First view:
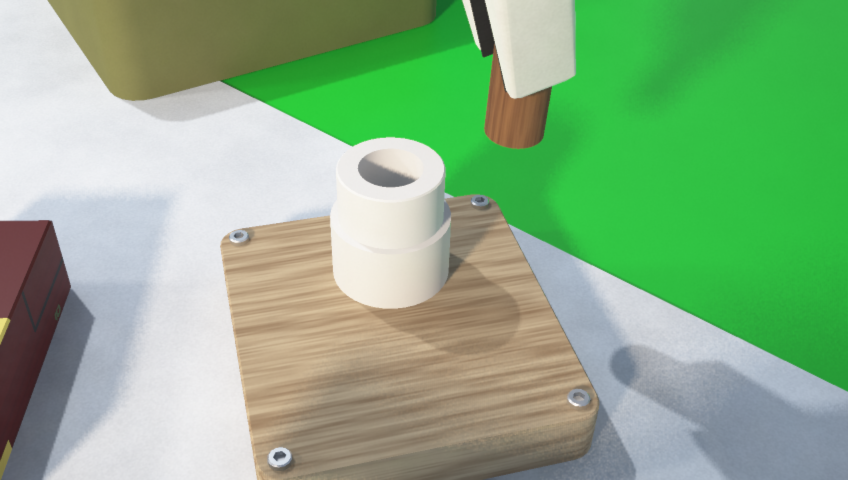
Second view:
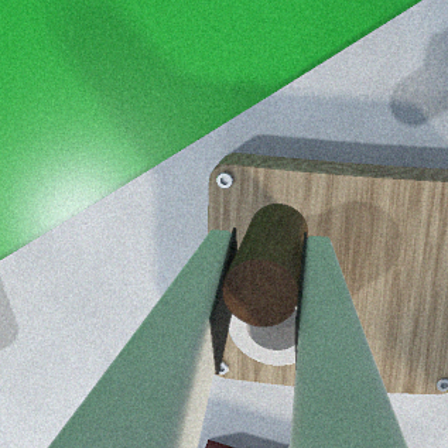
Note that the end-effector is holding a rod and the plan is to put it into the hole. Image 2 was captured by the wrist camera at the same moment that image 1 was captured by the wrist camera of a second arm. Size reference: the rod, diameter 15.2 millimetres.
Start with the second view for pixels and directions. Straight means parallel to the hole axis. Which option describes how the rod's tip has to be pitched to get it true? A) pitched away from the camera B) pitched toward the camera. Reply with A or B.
B
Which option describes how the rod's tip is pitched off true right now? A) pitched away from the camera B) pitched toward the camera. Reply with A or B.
A
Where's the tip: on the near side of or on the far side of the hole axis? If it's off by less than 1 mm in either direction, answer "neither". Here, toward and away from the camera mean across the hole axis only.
near side
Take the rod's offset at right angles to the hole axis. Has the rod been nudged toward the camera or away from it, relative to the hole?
Toward it
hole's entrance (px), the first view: (390, 167)
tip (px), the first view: (514, 131)
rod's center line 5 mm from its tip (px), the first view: (516, 114)
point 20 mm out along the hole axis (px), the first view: (390, 98)
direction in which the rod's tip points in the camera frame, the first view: [-0.06, 0.76, 0.65]
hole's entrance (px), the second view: (274, 326)
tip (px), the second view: (278, 231)
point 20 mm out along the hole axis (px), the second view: (265, 362)
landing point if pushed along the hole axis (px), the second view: (281, 222)
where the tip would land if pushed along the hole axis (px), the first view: (512, 152)
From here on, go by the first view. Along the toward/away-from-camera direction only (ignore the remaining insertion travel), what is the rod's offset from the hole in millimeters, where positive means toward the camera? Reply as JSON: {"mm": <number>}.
{"mm": -9}
